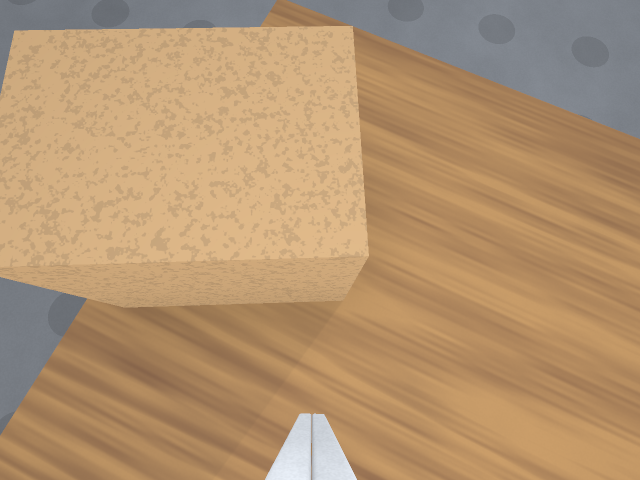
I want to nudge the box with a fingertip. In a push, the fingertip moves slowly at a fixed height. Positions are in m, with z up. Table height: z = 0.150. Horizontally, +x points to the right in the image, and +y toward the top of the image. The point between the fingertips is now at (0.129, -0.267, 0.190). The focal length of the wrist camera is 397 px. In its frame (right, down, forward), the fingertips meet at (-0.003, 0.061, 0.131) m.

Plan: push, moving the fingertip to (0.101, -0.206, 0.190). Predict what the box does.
It slides along with almost no turn.
